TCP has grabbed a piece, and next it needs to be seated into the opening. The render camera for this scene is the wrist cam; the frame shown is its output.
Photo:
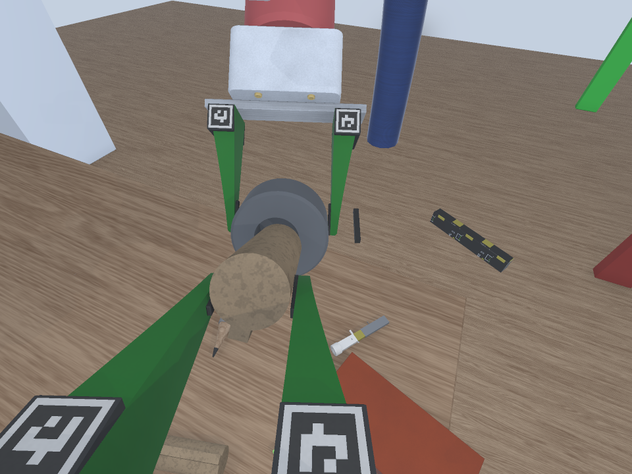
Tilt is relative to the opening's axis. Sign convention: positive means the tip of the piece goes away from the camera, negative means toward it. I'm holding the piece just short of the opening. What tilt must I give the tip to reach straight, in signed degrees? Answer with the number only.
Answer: -16
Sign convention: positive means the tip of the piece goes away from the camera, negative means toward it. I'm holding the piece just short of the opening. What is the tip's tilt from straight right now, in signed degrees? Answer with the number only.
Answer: 16
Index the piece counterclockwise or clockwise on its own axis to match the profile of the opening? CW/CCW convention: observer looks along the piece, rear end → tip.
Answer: counterclockwise
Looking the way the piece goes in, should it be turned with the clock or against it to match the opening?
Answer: Against it
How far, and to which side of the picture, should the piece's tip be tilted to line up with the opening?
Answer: 4° to the left
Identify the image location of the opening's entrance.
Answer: [276, 238]
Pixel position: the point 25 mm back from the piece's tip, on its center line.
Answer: [272, 256]
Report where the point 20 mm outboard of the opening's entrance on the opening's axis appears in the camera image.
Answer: [272, 254]
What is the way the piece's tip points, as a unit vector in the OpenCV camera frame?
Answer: [0.00, -0.16, 0.99]
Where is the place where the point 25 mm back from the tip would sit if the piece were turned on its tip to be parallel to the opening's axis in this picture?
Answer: [272, 269]
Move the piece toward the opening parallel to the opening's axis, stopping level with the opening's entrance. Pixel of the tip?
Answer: [280, 238]
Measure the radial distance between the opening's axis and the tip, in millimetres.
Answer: 2.4
